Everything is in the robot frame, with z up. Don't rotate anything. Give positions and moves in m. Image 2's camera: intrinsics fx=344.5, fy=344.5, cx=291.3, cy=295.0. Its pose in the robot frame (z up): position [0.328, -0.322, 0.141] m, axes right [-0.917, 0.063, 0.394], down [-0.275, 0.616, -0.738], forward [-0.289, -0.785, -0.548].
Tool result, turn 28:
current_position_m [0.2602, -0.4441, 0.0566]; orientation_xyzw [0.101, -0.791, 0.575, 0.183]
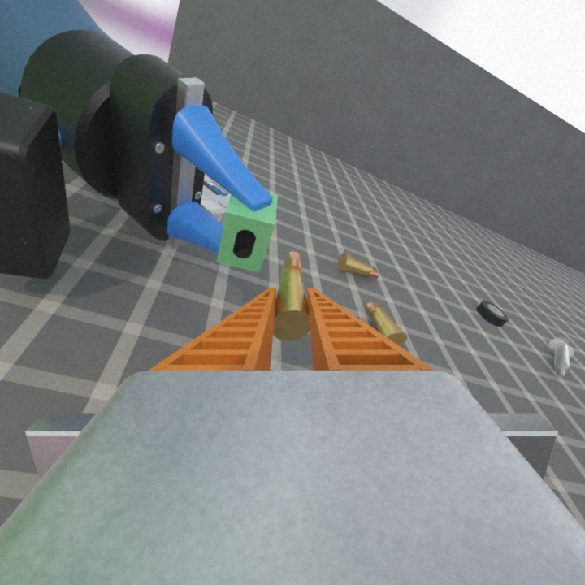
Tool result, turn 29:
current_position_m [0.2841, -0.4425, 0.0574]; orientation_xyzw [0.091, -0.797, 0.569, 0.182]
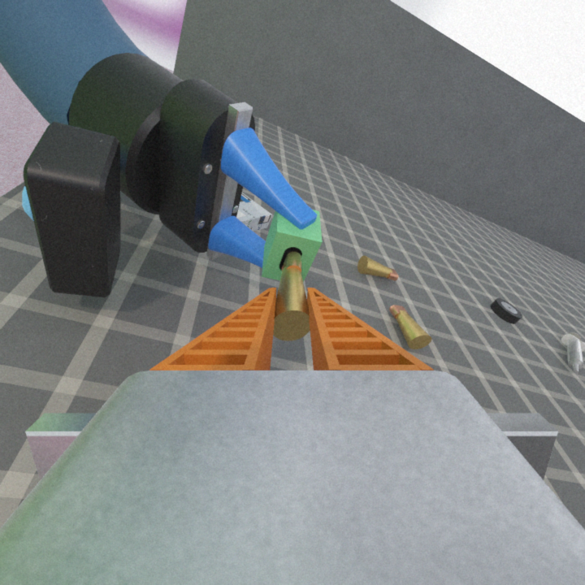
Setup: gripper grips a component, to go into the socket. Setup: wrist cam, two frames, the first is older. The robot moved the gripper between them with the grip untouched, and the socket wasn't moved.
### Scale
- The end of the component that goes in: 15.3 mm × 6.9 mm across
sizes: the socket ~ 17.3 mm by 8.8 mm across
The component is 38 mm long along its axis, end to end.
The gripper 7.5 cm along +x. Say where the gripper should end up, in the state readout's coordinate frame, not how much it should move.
[0.3591, -0.4425, 0.0574]
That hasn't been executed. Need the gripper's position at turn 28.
[0.2602, -0.4441, 0.0566]
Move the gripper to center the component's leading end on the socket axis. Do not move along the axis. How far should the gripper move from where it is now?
[0.0005, 0.0000, 0.0001]
